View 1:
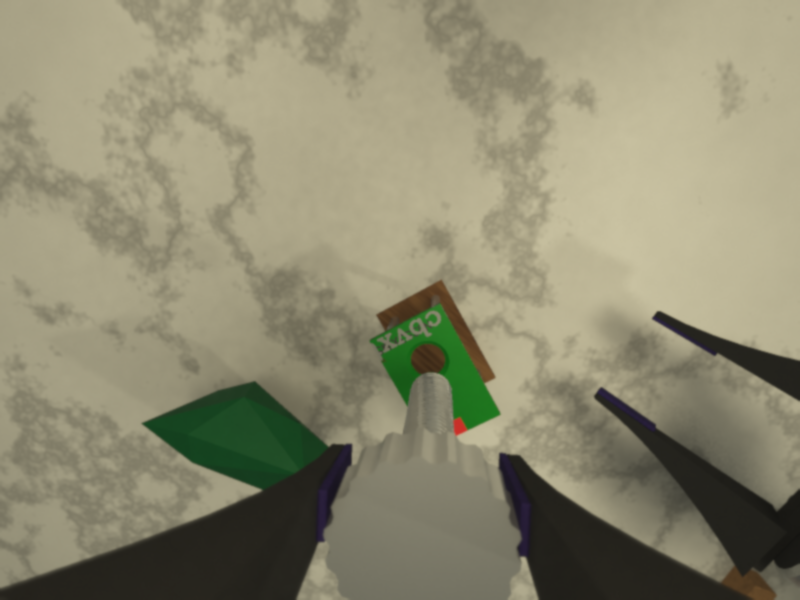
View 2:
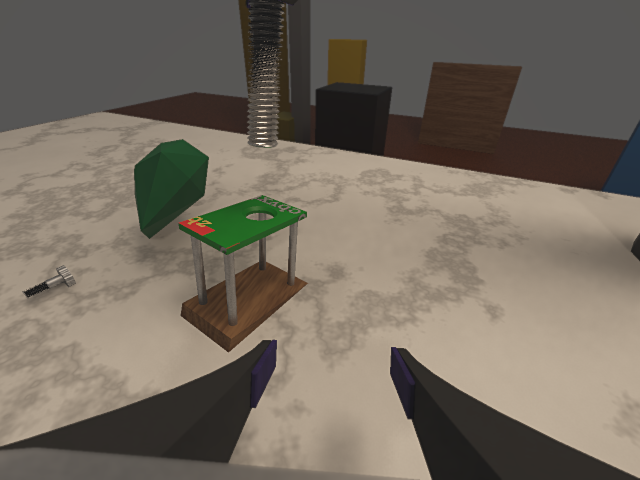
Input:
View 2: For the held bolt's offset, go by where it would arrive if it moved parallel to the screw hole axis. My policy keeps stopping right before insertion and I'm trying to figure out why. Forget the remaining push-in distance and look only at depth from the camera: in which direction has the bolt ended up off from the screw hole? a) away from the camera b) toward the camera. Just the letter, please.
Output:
b
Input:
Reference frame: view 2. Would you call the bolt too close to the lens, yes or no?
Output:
Yes
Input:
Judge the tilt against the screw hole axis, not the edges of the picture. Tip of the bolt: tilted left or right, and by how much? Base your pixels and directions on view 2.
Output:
Left by 1.8°
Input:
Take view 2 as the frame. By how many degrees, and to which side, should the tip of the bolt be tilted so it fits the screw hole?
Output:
1.8° to the right
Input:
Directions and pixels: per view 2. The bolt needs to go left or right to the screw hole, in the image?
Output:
Left
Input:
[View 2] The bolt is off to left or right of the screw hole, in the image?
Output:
Right
